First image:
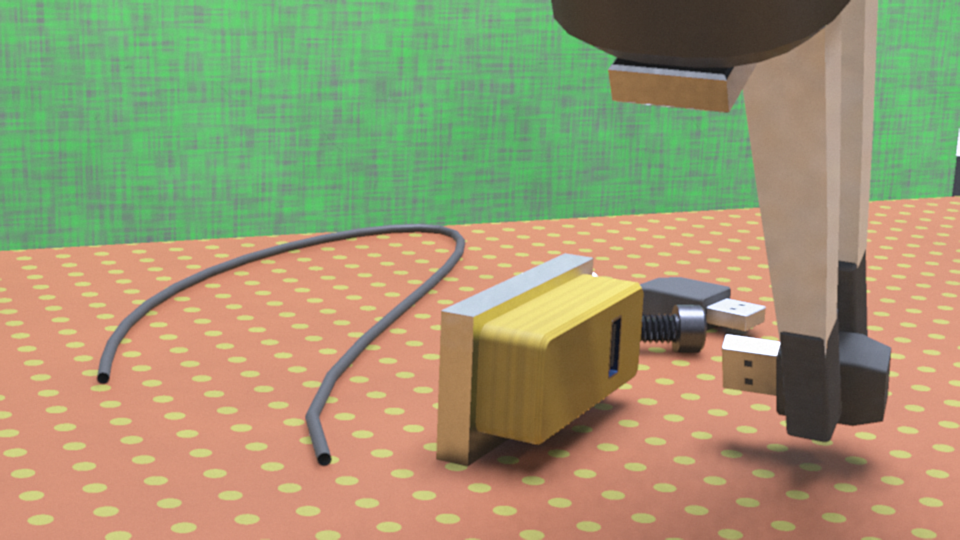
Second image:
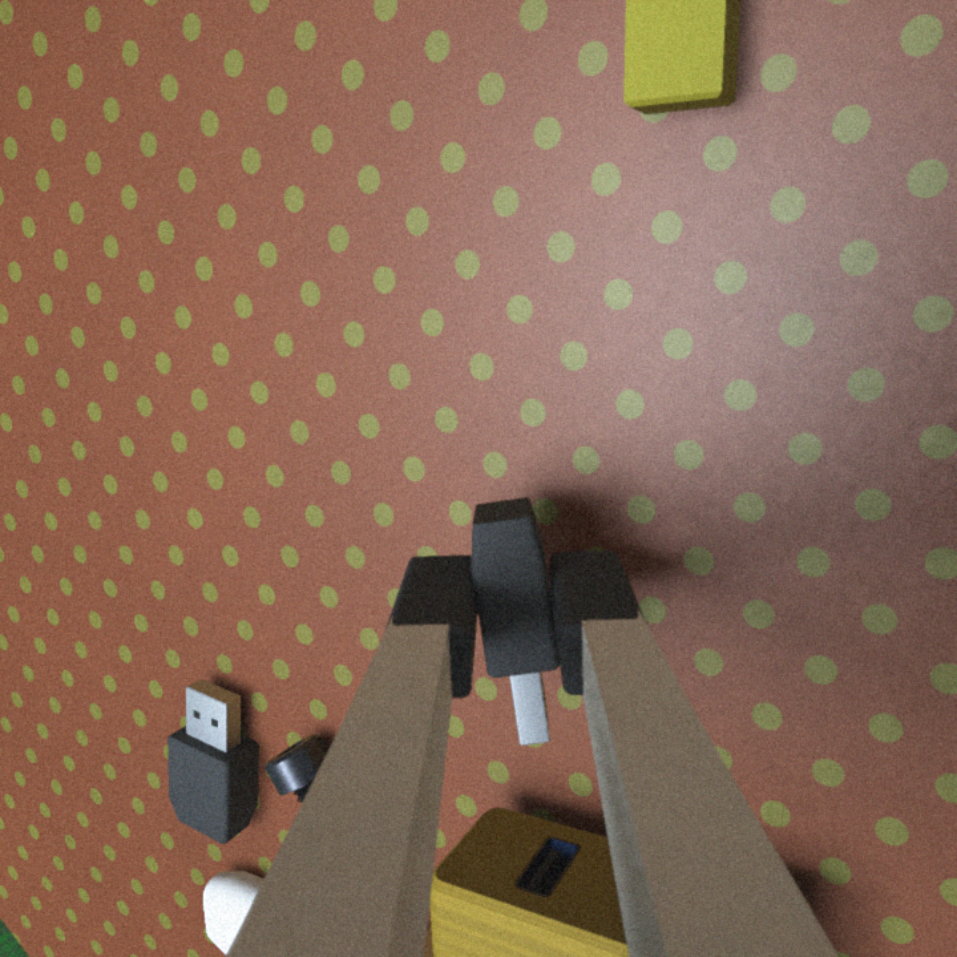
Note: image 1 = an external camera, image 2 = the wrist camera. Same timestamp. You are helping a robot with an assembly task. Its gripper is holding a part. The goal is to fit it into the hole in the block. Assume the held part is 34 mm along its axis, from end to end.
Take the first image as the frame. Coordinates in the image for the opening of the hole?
(615, 347)
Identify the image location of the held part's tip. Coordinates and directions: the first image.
(724, 361)
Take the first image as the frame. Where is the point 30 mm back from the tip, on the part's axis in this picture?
(867, 382)
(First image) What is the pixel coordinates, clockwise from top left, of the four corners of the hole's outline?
(612, 322), (621, 316), (617, 371), (608, 377)
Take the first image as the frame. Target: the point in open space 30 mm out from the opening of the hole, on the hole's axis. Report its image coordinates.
(746, 370)
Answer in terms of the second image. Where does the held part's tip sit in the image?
(534, 725)
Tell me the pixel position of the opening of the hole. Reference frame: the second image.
(548, 865)
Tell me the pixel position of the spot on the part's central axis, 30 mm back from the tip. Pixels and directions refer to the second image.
(506, 536)
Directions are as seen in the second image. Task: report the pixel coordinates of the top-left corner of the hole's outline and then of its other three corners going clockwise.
(549, 838), (579, 846), (547, 896), (515, 885)
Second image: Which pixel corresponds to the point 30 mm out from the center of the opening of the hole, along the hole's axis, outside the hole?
(544, 693)
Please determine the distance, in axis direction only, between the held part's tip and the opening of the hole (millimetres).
24.6 mm
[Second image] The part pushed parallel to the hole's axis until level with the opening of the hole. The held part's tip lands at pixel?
(537, 865)
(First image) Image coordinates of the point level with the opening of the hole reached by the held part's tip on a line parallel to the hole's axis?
(617, 342)
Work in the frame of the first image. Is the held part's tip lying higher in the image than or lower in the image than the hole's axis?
higher
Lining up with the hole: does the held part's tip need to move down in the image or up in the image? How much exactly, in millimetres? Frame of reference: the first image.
down, 1.1 mm
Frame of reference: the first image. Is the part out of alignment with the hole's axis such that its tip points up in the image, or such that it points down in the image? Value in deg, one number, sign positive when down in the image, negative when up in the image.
2
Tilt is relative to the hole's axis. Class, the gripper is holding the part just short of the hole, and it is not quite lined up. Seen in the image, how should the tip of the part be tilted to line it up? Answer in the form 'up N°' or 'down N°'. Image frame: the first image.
up 2°
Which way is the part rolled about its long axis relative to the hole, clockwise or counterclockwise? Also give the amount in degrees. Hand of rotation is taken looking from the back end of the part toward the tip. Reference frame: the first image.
counterclockwise, 27°
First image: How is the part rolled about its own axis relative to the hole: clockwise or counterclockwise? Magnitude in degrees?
counterclockwise, 27°
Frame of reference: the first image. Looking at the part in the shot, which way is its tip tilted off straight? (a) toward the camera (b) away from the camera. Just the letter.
a
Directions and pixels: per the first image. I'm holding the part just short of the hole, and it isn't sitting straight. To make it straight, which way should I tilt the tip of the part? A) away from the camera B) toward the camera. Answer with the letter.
A
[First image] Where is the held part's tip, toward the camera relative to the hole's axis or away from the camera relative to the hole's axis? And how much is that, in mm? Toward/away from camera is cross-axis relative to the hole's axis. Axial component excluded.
away, 1.3 mm
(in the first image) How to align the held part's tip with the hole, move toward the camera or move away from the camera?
toward
